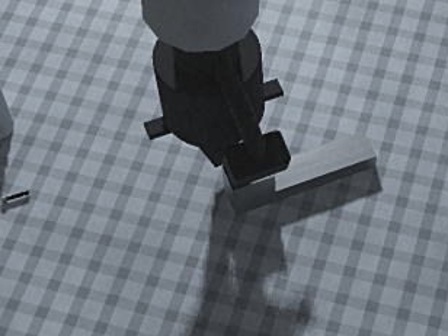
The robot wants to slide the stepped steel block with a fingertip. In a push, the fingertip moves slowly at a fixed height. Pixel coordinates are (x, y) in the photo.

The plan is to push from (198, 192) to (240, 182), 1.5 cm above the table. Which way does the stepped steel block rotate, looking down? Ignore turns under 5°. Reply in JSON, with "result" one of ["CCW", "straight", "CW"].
{"result": "straight"}
